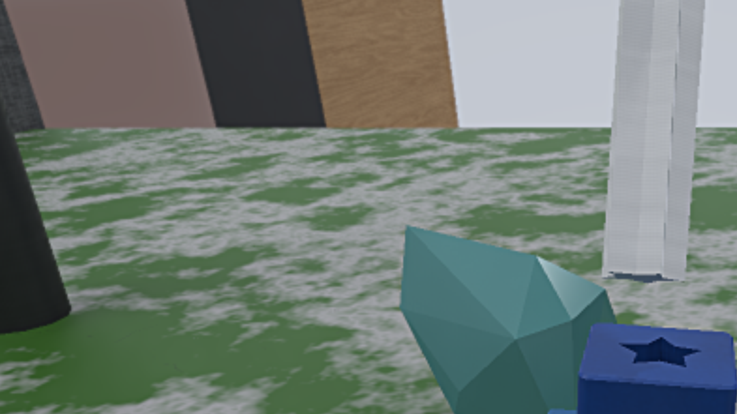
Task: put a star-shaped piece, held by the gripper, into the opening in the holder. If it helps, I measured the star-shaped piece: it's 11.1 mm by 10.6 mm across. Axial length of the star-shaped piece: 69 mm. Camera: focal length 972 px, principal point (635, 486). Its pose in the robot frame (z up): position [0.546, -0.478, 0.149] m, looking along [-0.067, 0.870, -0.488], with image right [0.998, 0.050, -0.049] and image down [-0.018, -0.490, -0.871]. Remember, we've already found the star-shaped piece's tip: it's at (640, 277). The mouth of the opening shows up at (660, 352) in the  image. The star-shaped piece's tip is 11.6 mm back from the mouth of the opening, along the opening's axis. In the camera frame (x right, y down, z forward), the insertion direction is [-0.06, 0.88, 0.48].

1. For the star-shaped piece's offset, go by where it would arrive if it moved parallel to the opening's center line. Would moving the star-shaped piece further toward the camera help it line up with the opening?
No
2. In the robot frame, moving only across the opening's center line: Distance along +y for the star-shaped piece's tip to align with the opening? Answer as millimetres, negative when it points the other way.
4
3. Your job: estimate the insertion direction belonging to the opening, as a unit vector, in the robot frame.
[-0.11, -0.02, -0.99]
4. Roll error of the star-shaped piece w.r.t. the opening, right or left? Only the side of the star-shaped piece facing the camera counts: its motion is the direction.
left
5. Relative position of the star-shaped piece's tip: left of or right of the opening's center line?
left
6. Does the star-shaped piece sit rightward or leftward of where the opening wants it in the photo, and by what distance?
Leftward, 3 mm
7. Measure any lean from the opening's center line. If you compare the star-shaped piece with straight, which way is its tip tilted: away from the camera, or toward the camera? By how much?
Toward the camera, 23 degrees
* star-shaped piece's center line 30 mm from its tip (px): (656, 38)
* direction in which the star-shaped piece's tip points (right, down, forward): [-0.07, 0.99, 0.09]
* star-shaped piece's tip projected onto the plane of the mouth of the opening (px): (635, 361)
